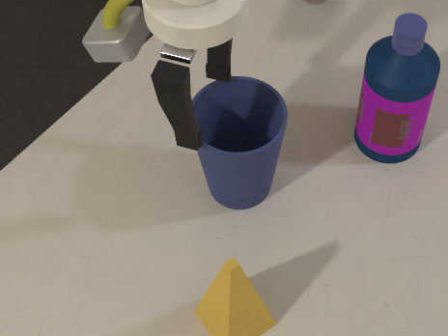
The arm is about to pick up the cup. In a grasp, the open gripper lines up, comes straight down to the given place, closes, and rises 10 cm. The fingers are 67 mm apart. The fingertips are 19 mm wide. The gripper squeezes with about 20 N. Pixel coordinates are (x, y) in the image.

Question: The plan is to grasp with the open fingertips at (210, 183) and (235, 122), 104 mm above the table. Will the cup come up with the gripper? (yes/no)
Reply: yes
